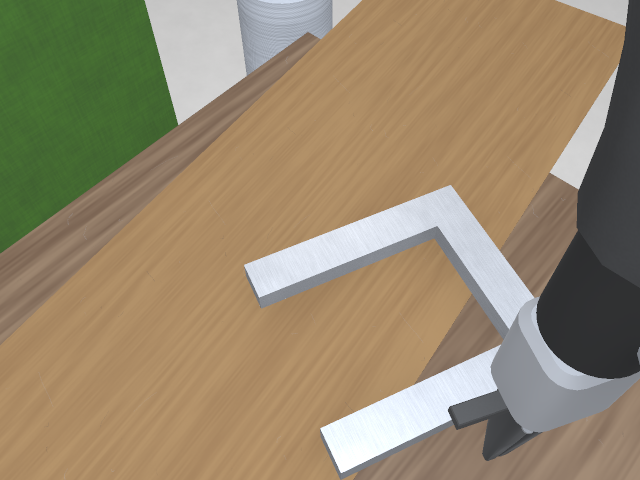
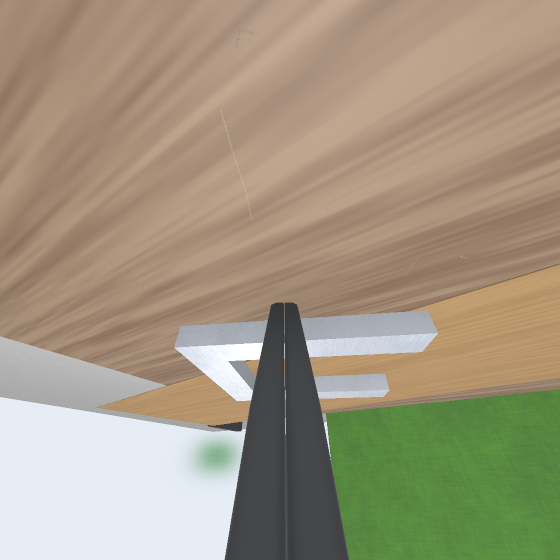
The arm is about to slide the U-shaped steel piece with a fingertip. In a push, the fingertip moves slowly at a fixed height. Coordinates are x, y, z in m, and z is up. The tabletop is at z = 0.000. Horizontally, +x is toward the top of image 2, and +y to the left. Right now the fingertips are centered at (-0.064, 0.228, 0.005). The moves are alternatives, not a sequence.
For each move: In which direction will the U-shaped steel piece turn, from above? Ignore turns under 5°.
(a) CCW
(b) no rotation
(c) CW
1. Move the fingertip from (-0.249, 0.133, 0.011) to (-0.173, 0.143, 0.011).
a
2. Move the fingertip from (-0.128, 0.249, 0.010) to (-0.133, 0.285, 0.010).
a
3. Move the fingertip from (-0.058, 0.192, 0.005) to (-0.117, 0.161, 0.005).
c
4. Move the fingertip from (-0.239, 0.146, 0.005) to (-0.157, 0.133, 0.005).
a
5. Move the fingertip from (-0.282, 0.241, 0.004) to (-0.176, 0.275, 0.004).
c
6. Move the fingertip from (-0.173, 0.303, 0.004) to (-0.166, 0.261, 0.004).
b
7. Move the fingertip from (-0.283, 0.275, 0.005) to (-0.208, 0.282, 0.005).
c
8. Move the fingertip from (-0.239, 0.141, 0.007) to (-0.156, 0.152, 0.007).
a
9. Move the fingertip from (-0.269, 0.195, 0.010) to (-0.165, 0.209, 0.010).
a
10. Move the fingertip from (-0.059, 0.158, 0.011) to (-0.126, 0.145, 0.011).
c
